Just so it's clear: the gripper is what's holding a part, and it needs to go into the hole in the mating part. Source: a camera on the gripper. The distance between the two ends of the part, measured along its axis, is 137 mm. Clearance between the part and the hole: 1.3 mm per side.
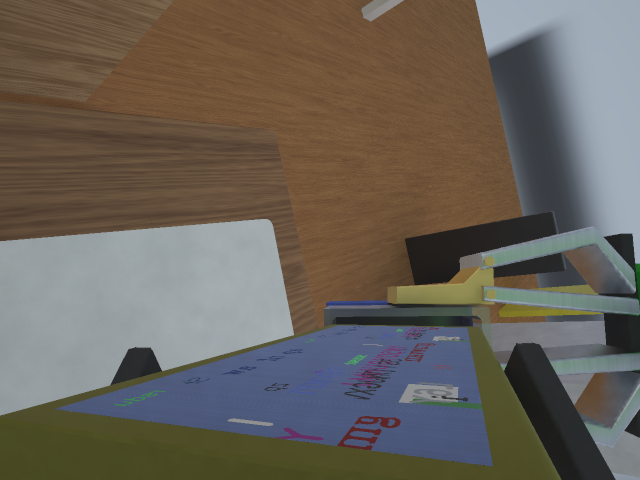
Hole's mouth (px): (405, 331)
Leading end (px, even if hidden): (401, 338)
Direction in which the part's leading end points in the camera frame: [0.34, 0.12, 0.93]
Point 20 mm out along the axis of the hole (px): (412, 337)
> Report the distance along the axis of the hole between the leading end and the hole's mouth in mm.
Unclear from nearly end-on: roughly 0 to 16 mm. A side view would help.
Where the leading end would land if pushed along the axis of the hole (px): (399, 335)
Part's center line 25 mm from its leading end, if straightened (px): (409, 347)
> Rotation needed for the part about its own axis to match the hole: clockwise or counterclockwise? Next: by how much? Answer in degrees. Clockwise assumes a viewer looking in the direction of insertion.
0°
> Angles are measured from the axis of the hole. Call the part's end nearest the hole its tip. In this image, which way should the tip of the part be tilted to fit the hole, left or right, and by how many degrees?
Left, 14 degrees
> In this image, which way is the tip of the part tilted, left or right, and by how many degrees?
Right, 14 degrees
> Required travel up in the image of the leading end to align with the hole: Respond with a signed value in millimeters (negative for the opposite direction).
1.9
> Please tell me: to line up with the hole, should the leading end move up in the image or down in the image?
Up
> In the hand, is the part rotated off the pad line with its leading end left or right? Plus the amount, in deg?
19° right
